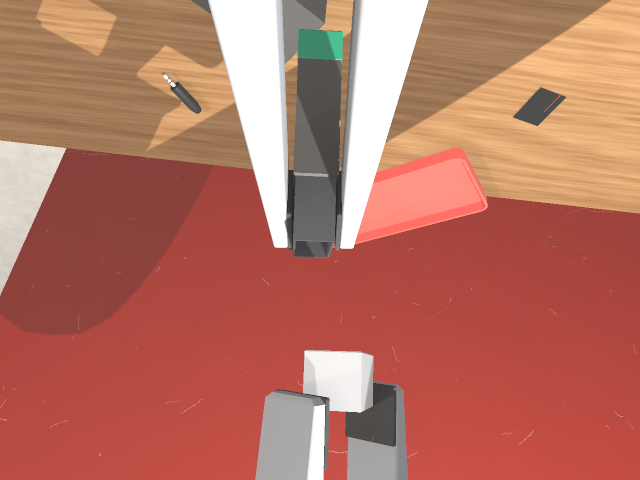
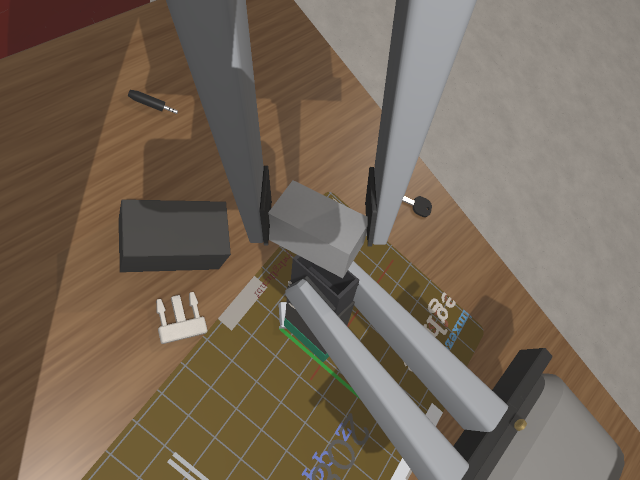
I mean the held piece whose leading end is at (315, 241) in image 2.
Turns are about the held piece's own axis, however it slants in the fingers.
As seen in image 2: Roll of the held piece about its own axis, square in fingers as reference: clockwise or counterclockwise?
Clockwise
